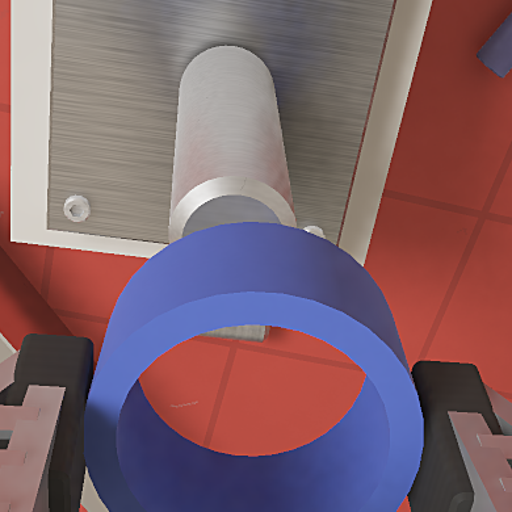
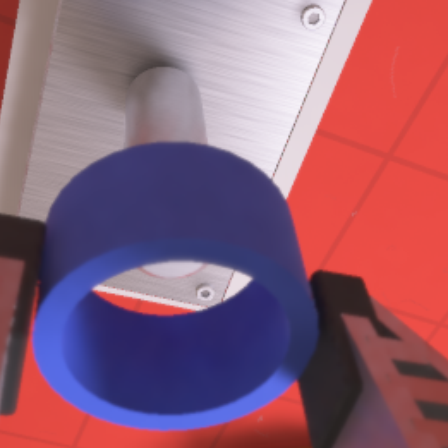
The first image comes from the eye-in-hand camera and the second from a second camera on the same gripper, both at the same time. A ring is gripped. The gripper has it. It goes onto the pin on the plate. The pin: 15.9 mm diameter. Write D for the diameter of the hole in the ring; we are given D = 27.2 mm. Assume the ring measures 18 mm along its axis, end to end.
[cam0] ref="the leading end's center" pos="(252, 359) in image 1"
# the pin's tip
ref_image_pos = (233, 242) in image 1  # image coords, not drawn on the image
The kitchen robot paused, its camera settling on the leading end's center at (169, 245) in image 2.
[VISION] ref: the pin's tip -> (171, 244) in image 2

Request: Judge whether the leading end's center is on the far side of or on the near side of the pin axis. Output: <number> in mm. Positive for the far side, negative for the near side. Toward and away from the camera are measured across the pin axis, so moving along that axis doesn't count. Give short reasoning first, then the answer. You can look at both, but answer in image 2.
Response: Image 2: leading end at (169, 245), pin at (171, 244)
Image 1: leading end at (252, 359), pin at (233, 242)
Let g be the gap along the axis, d the offset away from image 2's camera, and s the offset to the right in image 2
s ≈ -0.4 mm
In image 2 it looks 0.1 mm out along the axis: 0.57 g + 0.82 d = 0.1
In image 1 it looks 13.5 mm out along the axis: 0.47 g - 0.87 d + 0.13 s = 13.5
Solving: g = 12.7 mm, d = -8.7 mm
Answer: -8.7
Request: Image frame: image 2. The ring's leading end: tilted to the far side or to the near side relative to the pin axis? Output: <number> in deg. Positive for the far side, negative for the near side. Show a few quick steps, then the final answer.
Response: If it were straight, the ring would be seen about 34° from end-on
It's seen about 41° from end-on
Its tail end leans 41 - 34 = 7° to the far side, so its leading end points to the near side
Answer: -7
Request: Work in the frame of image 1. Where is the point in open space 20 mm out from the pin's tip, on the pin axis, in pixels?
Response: (237, 333)
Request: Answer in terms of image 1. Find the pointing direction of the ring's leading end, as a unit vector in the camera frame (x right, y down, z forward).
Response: [-0.02, -0.51, 0.86]
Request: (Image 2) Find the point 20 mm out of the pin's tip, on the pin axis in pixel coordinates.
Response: (176, 328)
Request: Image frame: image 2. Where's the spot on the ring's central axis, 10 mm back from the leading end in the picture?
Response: (173, 297)
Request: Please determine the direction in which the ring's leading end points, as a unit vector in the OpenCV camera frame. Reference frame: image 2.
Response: [-0.06, -0.69, 0.72]
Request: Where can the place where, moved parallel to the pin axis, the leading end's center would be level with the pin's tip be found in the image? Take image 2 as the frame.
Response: (166, 196)
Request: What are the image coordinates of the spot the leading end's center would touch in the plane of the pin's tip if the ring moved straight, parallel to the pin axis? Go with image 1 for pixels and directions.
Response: (248, 302)
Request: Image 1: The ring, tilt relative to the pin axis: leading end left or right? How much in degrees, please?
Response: 1° right
